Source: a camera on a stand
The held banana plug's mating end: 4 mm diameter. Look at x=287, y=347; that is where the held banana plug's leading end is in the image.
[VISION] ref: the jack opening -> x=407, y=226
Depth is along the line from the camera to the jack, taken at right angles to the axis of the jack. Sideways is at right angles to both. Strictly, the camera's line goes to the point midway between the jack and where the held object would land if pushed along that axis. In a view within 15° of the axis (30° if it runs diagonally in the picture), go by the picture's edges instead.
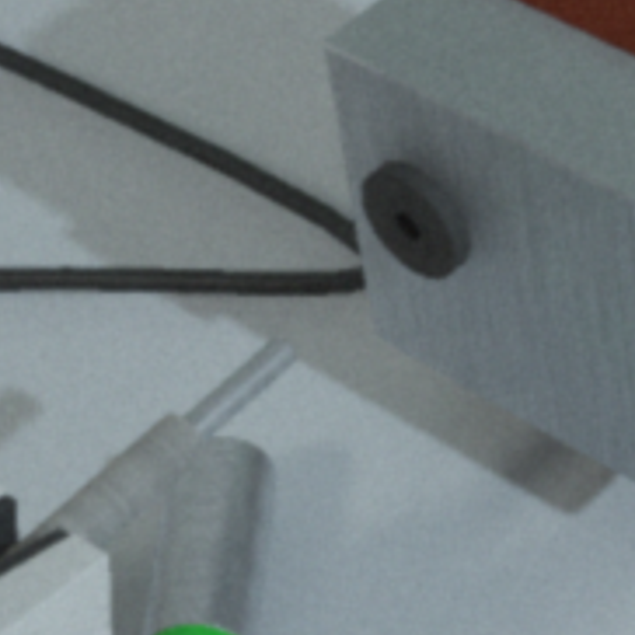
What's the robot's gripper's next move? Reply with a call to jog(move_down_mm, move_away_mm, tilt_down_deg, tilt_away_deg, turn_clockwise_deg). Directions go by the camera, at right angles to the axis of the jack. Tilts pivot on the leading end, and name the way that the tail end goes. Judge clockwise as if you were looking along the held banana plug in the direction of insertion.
jog(-2.2, -2.2, -2, 2, 0)
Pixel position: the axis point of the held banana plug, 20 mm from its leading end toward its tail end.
x=173, y=447
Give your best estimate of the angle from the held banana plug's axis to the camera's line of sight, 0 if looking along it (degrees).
62.1
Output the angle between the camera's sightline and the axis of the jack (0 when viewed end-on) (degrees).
60.6
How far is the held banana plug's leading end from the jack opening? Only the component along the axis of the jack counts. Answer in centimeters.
2.24 cm
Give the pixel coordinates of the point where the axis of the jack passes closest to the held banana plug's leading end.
x=281, y=328
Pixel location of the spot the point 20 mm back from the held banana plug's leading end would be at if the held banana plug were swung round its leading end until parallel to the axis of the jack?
x=168, y=443
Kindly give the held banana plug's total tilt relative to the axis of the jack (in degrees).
2.5
